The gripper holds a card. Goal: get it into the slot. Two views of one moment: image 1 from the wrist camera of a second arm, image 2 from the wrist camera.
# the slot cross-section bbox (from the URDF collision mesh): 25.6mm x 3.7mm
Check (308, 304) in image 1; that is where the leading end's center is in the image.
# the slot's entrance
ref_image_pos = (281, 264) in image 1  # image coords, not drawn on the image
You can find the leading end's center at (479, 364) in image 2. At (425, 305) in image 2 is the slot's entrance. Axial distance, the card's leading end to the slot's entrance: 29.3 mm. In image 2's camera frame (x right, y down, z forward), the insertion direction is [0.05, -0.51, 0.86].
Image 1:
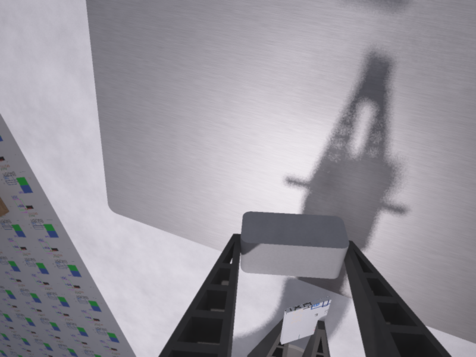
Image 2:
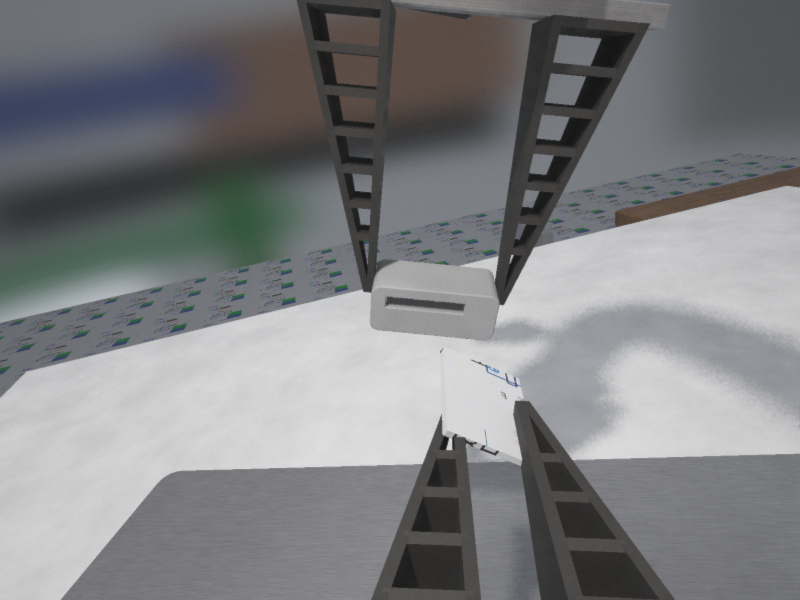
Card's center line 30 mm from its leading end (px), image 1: (301, 334)
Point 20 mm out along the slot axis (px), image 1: (278, 290)
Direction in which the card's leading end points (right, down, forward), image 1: [-0.01, -0.80, -0.60]
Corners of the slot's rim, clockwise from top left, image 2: (386, 297), (465, 304), (463, 314), (385, 307)
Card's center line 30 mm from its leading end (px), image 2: (491, 444)
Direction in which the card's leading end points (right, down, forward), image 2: [0.05, -0.50, 0.87]
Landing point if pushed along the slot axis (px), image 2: (472, 309)
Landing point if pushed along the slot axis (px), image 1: (318, 267)
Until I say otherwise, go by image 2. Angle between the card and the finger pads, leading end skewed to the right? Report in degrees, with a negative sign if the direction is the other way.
0
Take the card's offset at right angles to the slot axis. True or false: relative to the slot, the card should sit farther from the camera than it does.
False
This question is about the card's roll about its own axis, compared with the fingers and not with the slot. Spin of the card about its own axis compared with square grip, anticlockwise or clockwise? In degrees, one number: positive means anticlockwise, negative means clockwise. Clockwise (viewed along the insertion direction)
-27
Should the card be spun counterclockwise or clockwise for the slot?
Counterclockwise
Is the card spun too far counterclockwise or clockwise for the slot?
Clockwise
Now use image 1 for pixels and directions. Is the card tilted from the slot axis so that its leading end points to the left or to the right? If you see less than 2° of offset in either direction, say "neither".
neither
